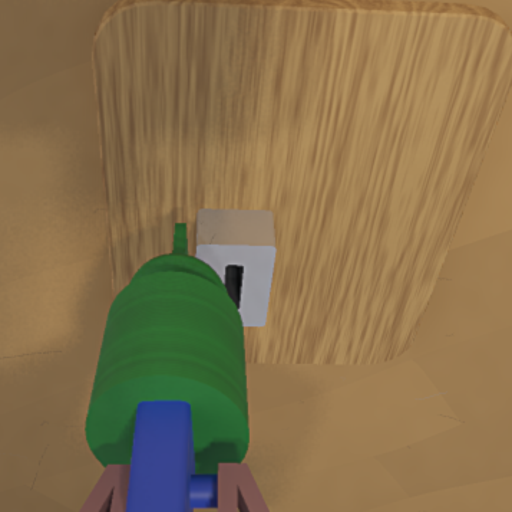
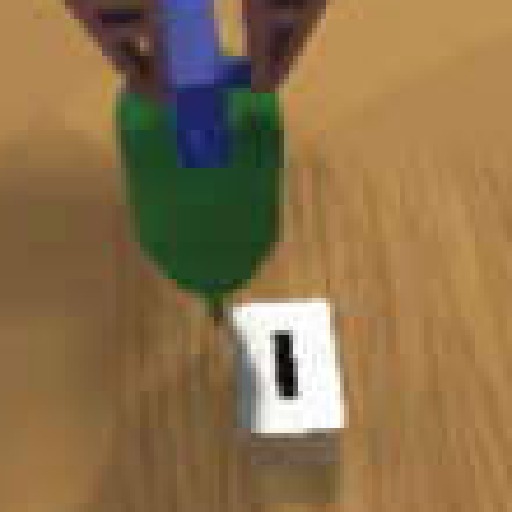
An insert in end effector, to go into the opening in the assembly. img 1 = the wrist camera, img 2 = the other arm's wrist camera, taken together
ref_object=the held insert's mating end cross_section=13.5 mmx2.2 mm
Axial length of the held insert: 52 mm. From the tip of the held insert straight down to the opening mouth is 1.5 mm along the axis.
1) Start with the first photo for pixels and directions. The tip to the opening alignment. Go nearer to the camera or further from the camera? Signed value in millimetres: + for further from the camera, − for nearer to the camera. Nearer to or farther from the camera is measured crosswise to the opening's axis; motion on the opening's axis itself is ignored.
15.0

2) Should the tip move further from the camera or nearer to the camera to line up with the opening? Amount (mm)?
Further, 15.0 mm

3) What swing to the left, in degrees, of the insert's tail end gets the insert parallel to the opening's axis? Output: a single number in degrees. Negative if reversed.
-1

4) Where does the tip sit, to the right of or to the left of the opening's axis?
Left

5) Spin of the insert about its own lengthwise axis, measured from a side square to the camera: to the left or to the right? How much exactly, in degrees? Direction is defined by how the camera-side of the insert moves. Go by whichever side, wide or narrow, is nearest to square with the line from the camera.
Left, 5°

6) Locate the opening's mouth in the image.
(232, 288)

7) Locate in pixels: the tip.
(182, 245)

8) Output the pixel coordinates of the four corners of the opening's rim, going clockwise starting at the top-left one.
(225, 264), (244, 265), (239, 310), (222, 309)

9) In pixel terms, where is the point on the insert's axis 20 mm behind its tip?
(175, 337)

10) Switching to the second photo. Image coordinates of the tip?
(214, 296)

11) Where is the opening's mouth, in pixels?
(285, 364)

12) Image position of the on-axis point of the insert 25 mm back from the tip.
(204, 181)

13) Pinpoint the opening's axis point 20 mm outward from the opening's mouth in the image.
(284, 274)

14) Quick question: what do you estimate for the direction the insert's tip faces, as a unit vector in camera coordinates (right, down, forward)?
[0.00, 0.70, 0.72]

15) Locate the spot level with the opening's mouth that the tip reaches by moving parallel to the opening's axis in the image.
(214, 302)

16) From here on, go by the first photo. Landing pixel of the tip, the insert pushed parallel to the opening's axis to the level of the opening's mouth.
(182, 239)

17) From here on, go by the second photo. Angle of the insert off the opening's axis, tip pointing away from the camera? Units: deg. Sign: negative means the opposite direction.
0

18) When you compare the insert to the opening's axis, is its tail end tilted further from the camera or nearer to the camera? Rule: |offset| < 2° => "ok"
ok
